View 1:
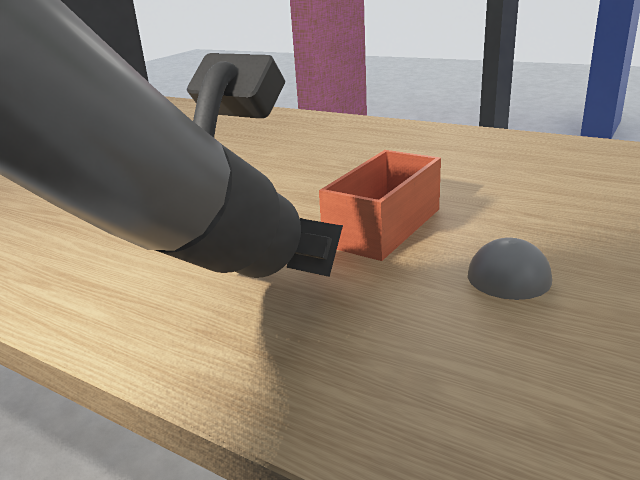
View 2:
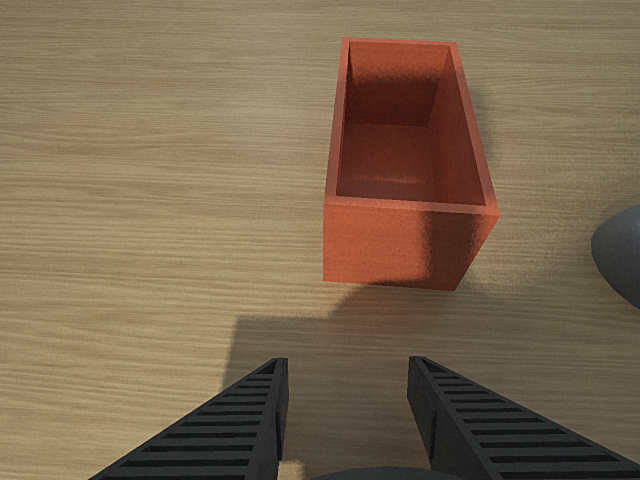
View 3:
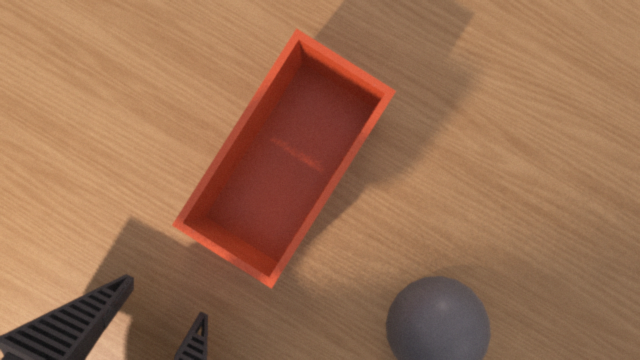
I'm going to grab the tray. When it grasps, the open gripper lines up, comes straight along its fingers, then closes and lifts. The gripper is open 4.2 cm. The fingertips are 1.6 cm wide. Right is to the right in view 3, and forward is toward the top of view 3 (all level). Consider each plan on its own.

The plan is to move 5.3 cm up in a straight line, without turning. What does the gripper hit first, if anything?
Nothing

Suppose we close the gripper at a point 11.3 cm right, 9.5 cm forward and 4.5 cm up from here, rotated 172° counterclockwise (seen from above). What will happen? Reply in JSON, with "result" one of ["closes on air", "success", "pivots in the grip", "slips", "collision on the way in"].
{"result": "closes on air"}

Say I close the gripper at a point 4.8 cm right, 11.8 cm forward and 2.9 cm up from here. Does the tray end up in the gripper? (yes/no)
yes

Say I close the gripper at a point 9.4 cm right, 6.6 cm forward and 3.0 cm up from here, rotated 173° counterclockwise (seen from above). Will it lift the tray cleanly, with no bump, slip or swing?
Yes.

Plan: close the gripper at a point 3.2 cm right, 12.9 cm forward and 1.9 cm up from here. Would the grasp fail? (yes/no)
yes

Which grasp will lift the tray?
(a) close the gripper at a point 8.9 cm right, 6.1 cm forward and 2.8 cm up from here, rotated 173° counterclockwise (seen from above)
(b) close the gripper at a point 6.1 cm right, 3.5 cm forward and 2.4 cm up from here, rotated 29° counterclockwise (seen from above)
(a)

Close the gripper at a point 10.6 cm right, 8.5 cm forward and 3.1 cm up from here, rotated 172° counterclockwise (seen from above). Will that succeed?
Yes.

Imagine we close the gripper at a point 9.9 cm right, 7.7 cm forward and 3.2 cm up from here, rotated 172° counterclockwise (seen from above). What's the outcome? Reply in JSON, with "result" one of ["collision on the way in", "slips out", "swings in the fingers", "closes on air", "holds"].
{"result": "holds"}

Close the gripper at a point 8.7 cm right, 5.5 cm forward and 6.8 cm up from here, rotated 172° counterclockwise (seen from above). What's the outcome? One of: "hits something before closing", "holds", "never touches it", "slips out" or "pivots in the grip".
never touches it
